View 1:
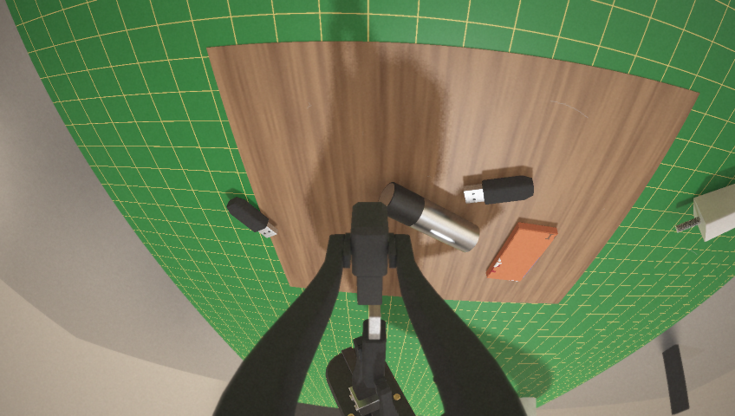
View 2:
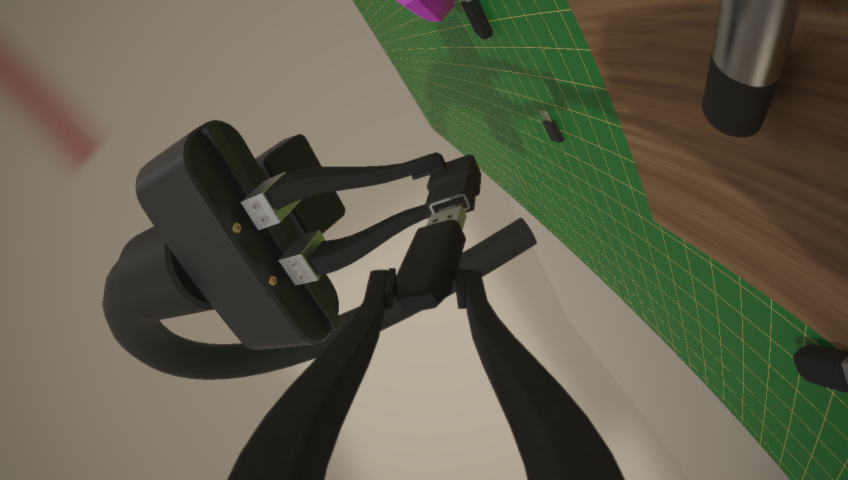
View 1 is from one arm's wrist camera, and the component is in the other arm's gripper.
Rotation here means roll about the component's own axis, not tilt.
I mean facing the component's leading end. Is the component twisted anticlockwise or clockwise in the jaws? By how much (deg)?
26° clockwise
